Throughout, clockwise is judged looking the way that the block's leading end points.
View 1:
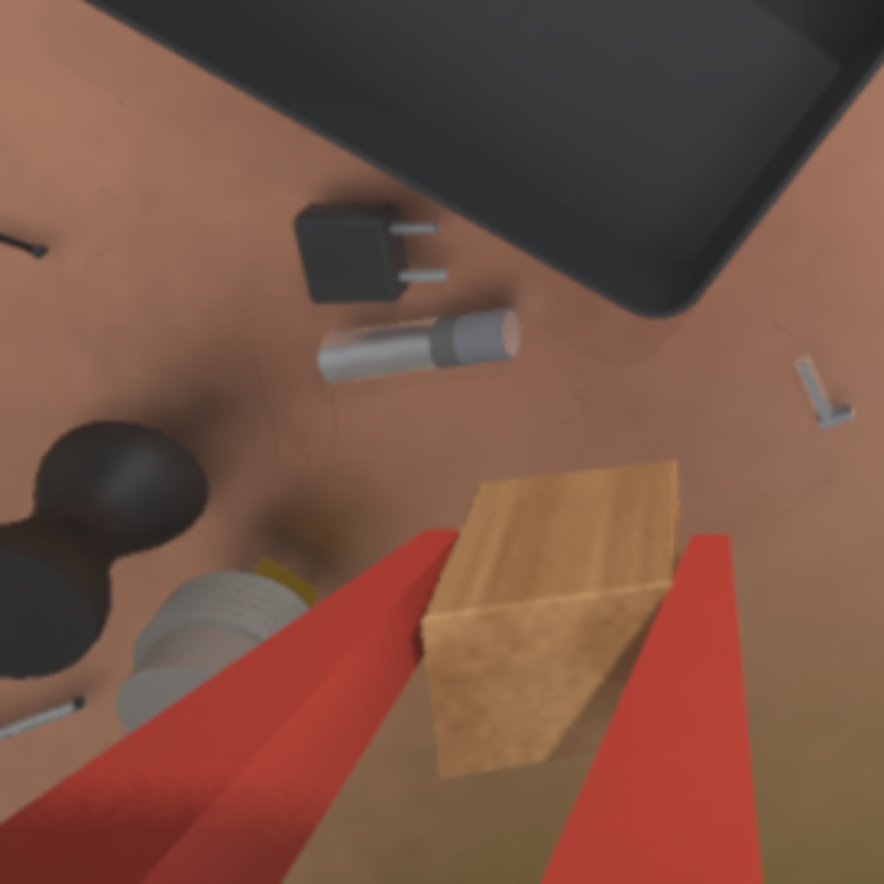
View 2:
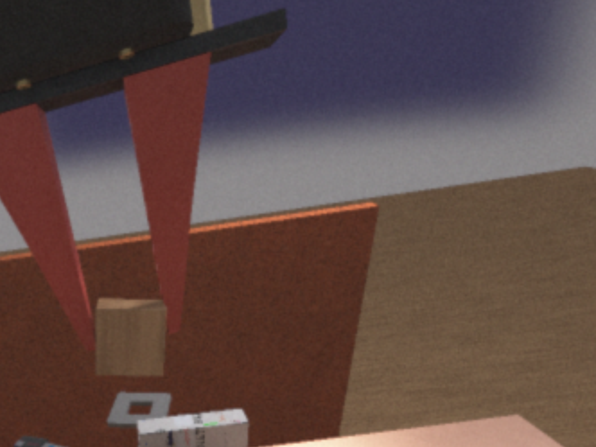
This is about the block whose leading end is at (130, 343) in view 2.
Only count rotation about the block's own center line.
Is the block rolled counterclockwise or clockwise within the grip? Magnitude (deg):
13° counterclockwise
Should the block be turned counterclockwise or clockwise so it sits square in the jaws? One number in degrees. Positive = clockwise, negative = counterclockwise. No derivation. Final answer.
13
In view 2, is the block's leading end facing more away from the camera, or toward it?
Toward
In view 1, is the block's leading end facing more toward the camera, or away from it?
Away
